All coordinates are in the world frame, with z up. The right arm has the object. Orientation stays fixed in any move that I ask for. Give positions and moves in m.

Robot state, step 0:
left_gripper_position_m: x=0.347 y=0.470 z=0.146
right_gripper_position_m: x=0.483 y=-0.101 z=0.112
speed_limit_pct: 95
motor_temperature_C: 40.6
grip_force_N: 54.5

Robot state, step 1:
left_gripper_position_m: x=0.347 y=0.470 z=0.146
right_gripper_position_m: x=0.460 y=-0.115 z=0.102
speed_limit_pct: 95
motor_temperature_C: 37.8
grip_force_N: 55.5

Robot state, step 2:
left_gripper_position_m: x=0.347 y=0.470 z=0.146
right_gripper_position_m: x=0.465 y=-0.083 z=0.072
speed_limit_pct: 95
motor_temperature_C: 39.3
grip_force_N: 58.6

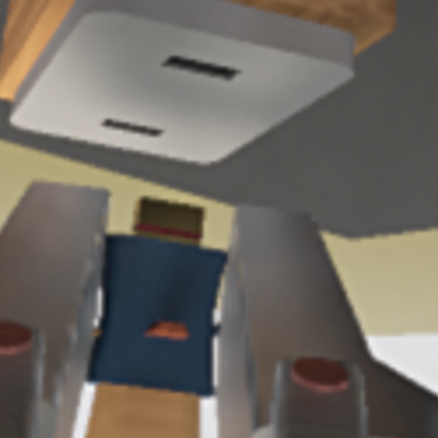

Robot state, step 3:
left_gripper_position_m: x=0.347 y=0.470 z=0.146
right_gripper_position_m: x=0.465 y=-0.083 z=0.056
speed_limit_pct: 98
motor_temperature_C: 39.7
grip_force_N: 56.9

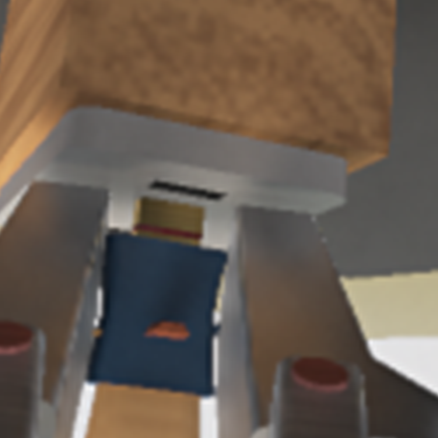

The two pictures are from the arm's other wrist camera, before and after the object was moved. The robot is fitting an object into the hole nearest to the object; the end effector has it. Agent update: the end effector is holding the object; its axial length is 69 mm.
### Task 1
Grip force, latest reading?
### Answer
56.9 N

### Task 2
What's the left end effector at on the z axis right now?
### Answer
0.146
